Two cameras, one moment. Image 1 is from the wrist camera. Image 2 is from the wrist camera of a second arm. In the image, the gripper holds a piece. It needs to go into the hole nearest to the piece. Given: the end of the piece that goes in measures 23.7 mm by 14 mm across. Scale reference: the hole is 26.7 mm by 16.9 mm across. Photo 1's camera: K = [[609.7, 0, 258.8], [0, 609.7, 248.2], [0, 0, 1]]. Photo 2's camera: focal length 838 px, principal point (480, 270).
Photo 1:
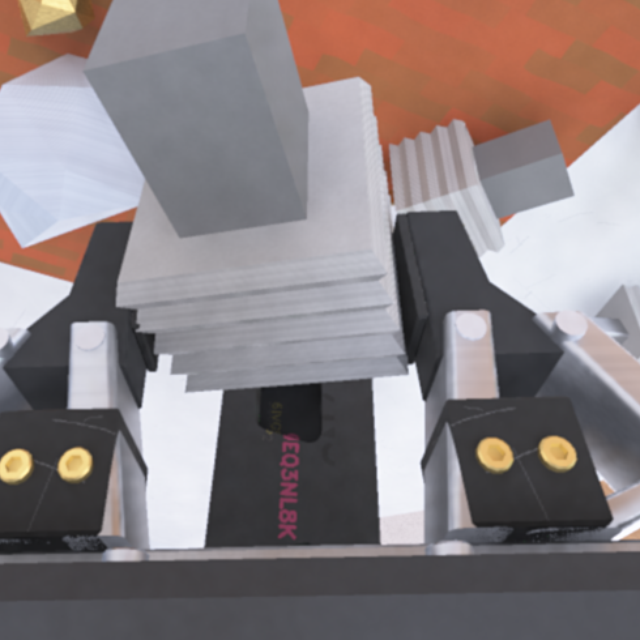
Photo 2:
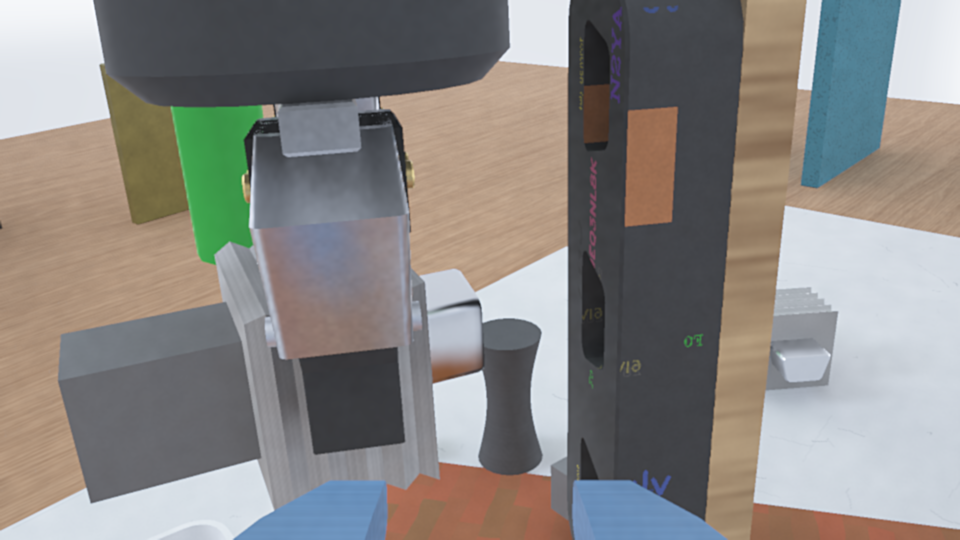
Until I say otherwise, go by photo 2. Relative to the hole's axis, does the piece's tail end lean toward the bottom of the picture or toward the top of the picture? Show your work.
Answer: Tip at (471, 325)
50 mm back along its center line: (242, 378)
If it were straight, that would be at (240, 351)
The difference has a component of 26.2 px toward the bottom of the picture
At about 4.84 px/mm, that's 26.2 / 4.84 = 5.4 mm
Its tail end leans asin(5.4 / 50) = 6° that way, so its tip points toward the top of the picture
Answer: Down

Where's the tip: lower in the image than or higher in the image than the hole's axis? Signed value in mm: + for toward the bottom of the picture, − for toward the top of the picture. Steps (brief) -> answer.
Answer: Tip at (471, 325), hole at (592, 316)
Gap along the axis ≈ 26.3 mm
Pushed straight in, it lands at (585, 312)
Its miss has a component of 4.3 px toward the top of the picture
Scale that way ≈ 4.48 px/mm
Offset = 4.3 / 4.48 = 1.0 mm
Answer: -1.0

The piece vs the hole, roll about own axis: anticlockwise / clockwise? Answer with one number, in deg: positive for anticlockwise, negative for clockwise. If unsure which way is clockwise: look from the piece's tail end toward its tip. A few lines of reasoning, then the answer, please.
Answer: Across its tip, its midline runs from (468, 279) to (473, 369)
Matched to the hole, that would run from (469, 279) to (473, 369)
So it's rolled about 1° anticlockwise
Answer: +1

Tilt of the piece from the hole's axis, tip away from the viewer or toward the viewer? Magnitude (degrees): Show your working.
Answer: If it were straight, the piece would be seen about 83° from end-on
It's seen about 70° from end-on
Its tail end leans 83 - 70 = 13° toward the viewer, so its tip points away from the viewer
Answer: Away, 13°

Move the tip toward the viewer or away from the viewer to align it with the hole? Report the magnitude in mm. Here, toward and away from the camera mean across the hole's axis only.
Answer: Toward, 5.5 mm
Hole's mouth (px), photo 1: (289, 391)
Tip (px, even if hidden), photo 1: (312, 331)
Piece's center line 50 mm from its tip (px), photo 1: (247, 171)
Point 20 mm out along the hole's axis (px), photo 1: (288, 351)
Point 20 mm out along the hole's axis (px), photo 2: (503, 326)
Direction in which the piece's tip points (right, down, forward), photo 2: [0.91, -0.19, 0.36]
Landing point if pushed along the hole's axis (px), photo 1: (310, 386)
